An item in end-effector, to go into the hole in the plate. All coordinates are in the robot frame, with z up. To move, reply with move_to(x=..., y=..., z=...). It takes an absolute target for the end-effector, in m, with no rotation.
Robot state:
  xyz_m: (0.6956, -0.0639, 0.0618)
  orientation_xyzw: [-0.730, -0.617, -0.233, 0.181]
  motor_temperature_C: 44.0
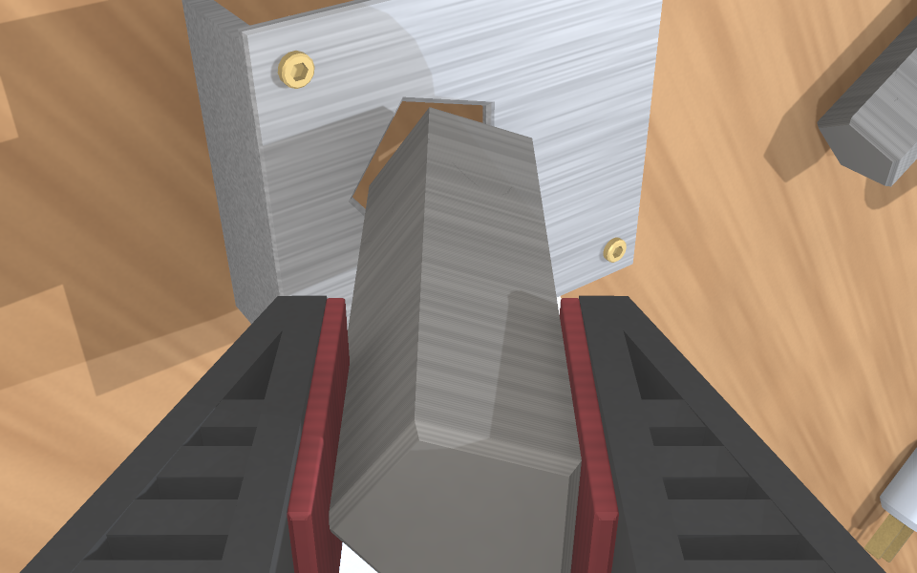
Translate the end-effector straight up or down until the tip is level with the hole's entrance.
move_to(x=0.6956, y=-0.0639, z=0.0559)

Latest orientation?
[-0.730, -0.617, -0.233, 0.181]
